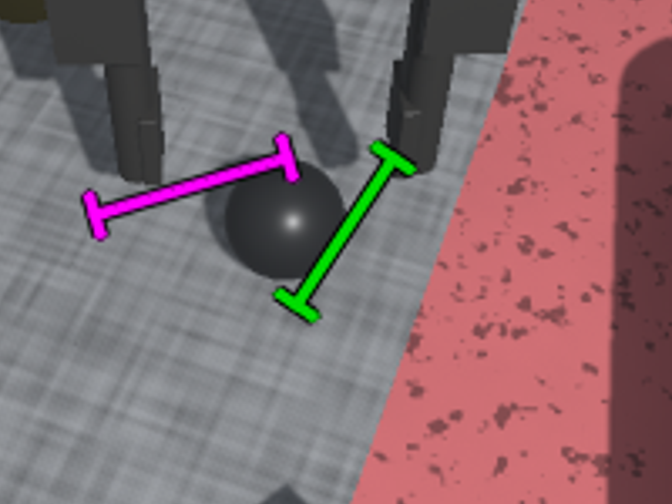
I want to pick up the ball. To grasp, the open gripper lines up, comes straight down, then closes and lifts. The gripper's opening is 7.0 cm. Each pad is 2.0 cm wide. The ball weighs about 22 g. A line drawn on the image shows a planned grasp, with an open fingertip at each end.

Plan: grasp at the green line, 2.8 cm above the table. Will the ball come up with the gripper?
No
